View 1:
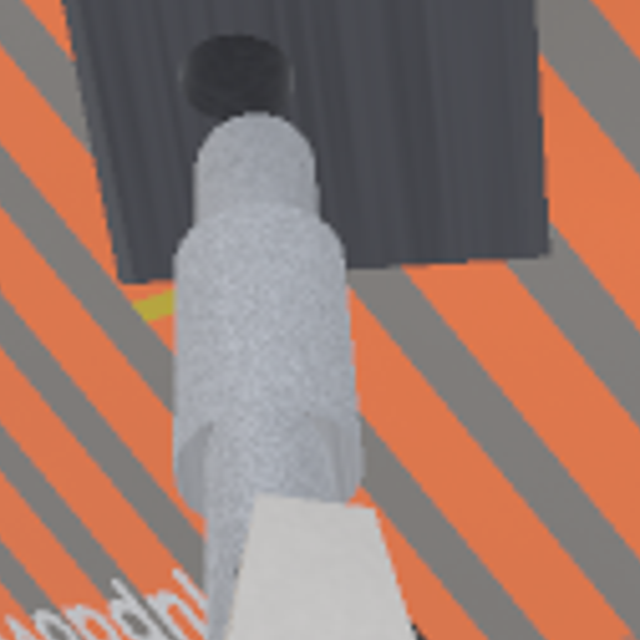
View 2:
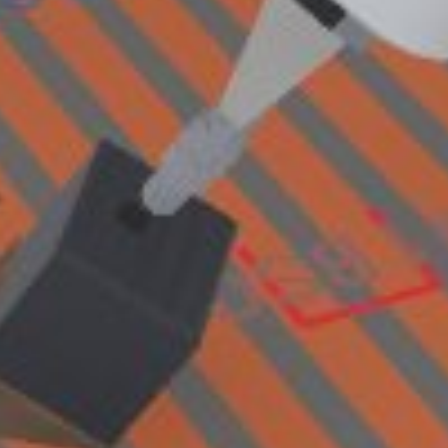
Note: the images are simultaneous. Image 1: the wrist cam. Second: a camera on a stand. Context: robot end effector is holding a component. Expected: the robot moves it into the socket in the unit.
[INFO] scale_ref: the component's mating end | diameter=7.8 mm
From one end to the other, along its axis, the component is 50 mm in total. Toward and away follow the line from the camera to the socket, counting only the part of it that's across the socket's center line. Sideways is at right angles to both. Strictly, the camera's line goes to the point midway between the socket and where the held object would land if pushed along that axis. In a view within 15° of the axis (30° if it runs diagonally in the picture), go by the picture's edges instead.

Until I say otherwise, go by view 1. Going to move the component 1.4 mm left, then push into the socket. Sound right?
Not yet. Tilt the component's tail end 3.3° left, pivoting on its leading end. Then make that move, and push it straight in.
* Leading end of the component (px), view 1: (254, 151)
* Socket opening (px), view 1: (236, 79)
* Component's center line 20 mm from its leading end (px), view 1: (266, 416)
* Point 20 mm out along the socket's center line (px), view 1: (226, 315)
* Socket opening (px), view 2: (134, 217)
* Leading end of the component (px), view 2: (156, 201)
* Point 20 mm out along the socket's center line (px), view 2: (187, 150)
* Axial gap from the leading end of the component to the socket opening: 6.4 mm
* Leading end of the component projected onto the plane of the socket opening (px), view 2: (139, 222)
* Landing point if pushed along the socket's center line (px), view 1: (257, 83)
